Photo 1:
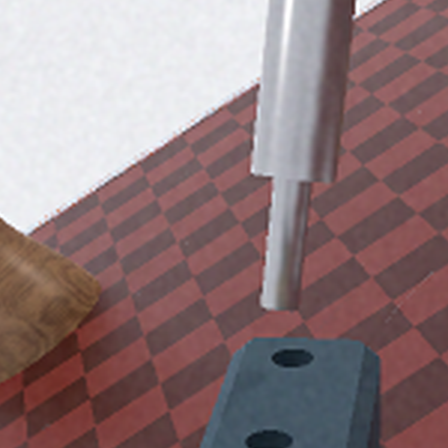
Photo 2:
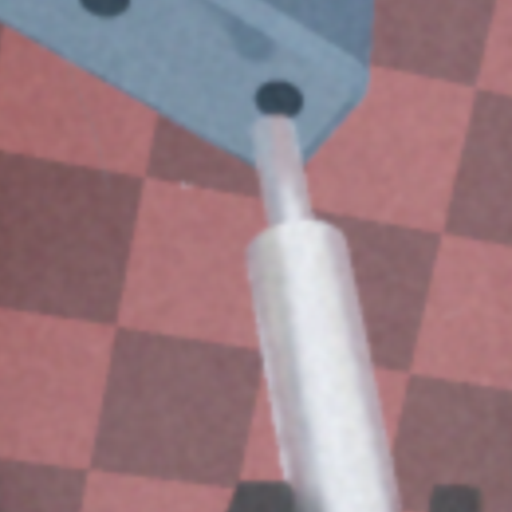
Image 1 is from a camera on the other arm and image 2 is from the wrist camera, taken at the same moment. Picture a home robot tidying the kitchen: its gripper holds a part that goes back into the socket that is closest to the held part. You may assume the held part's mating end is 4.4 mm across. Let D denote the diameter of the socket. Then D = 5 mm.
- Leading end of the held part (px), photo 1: [279, 308]
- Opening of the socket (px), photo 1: [292, 358]
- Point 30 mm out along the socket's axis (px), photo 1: [284, 106]
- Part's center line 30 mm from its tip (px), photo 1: [308, 39]
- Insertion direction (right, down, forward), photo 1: [-0.01, 0.87, 0.50]
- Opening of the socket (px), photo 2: [279, 100]
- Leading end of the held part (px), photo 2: [272, 128]
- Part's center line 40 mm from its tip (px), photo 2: [340, 483]
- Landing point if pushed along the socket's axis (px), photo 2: [277, 88]
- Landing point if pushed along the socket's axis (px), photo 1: [281, 361]
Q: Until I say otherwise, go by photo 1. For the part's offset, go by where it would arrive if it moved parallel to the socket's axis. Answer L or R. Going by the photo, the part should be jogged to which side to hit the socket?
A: R
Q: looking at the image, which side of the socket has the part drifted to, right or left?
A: left
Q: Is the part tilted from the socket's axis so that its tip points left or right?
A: Left
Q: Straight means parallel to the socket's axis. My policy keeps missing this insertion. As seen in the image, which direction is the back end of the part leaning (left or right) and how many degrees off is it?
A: Right, 8 degrees
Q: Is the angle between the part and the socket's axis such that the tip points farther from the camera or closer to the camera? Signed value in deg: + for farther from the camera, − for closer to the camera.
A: -18
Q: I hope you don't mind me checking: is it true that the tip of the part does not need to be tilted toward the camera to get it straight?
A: Yes
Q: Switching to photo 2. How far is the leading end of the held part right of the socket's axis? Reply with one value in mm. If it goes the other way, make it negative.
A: -0.3
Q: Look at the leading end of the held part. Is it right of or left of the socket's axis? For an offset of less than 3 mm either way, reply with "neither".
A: neither
